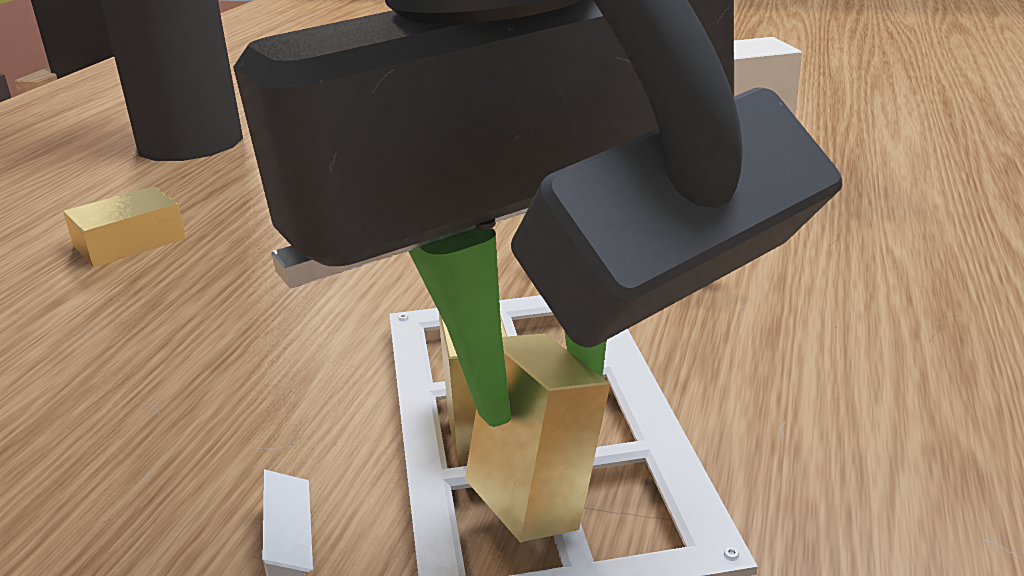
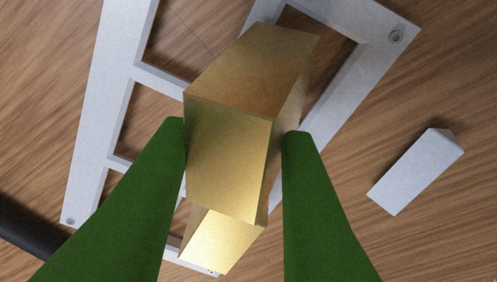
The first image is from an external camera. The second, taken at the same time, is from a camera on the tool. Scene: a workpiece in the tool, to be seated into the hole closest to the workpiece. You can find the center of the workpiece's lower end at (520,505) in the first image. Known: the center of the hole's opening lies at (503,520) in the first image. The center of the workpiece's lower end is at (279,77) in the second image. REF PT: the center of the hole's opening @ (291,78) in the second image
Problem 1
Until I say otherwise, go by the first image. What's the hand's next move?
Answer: Tilt the workpiece's tail end 12° left and 9° to the near side, pivoting on its leading end. Turn it 20° clockwise, as seen from its tail end. Shift the workpiece 0.005 m left. Then guide it straight in.
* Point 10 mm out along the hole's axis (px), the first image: (501,494)
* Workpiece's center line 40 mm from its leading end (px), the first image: (542,384)
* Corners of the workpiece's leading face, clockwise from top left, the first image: (466,480), (519,472), (576,530), (520,542)
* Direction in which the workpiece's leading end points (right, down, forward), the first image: [-0.16, 0.93, 0.33]
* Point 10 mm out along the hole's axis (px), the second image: (291,91)
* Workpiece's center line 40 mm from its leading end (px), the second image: (235,147)
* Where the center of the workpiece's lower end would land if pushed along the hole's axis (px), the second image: (279,69)
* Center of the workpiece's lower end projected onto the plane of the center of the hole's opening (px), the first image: (520,519)
